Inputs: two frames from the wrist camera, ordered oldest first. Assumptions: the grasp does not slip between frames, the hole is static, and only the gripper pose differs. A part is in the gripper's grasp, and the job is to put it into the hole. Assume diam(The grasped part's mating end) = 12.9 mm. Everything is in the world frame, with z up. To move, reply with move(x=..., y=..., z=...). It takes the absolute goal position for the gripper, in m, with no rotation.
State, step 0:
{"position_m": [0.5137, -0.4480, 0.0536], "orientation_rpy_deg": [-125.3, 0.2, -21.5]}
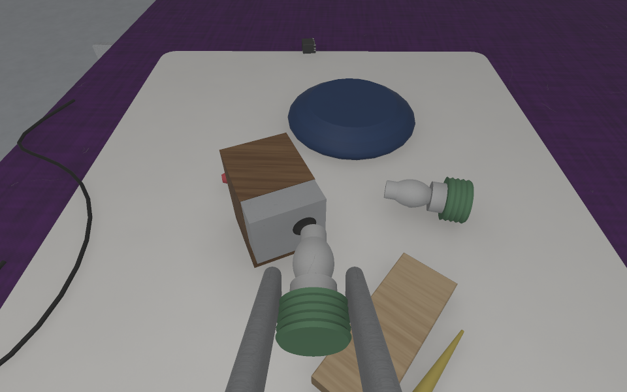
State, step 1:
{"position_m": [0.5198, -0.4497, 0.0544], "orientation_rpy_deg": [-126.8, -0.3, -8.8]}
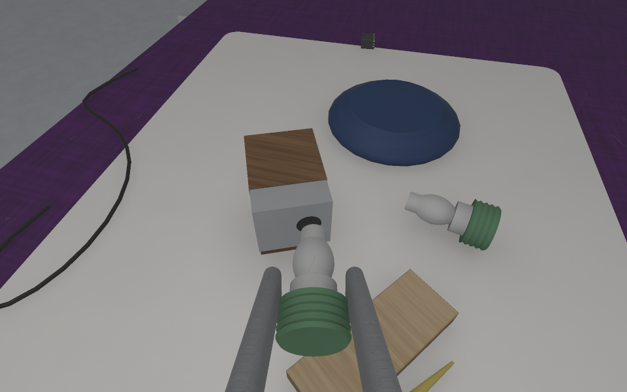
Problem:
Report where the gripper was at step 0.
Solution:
[0.5137, -0.4480, 0.0536]
